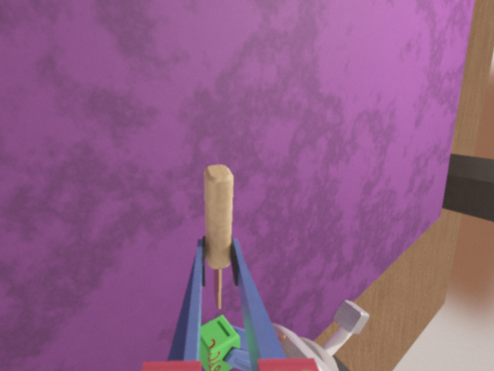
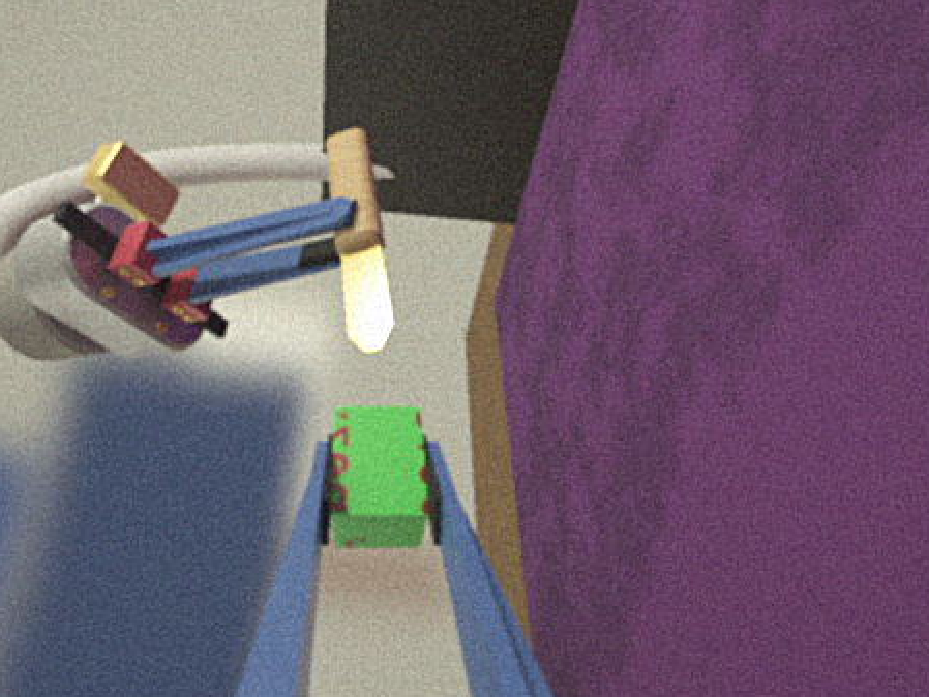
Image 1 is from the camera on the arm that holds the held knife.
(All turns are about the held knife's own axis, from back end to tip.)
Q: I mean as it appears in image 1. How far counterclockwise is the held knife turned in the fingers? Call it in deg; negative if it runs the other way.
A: 12
